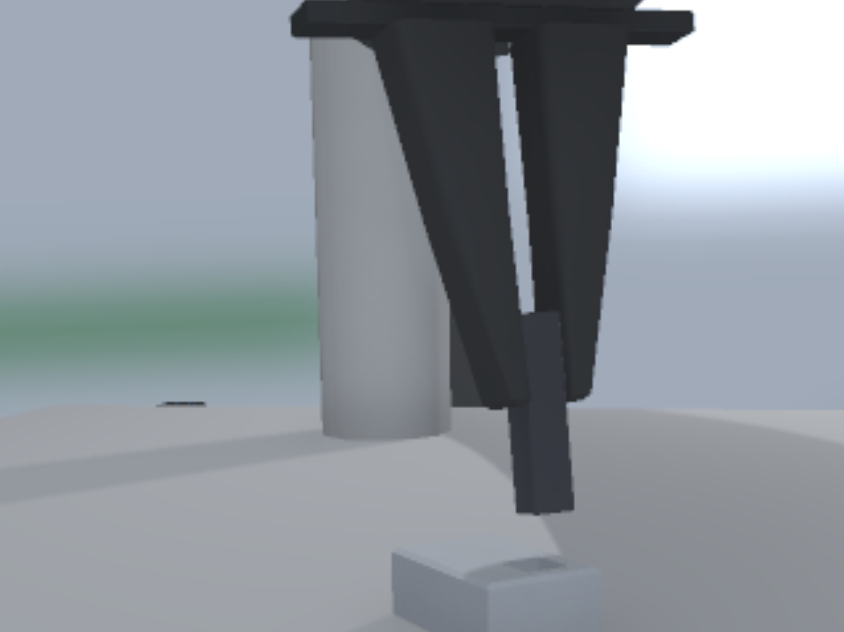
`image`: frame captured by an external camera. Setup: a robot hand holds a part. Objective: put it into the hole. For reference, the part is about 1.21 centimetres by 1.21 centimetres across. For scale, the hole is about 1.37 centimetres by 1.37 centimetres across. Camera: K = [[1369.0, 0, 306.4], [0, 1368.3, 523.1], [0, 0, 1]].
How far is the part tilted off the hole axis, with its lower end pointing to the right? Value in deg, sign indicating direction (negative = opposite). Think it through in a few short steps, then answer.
Lower end at (545, 512)
50 mm back along its center line: (530, 326)
If it were straight, that would be at (545, 325)
The difference has a component of 15.1 px to the left
At about 3.83 px/mm, that's 15.1 / 3.83 = 3.9 mm
Its top leans asin(3.9 / 50) = 4° that way, so its lower end points to the right
Answer: 4

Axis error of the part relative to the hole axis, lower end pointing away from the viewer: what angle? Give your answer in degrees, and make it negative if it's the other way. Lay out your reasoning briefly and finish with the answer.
If it were straight, the part would be seen about 79° from end-on
It's seen about 85° from end-on
Its top leans 85 - 79 = 6° away from the viewer, so its lower end points toward the viewer
Answer: -6

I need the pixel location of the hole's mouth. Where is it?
(534, 564)

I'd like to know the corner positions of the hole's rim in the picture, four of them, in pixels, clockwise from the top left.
(499, 562), (540, 556), (569, 566), (526, 572)

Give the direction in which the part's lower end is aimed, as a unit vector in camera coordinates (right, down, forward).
[0.09, 0.99, 0.07]

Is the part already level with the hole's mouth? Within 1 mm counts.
no

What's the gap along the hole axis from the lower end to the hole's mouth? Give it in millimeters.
15.8 mm

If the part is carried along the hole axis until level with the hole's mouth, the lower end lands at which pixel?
(545, 569)

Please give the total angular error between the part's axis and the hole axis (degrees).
8 degrees
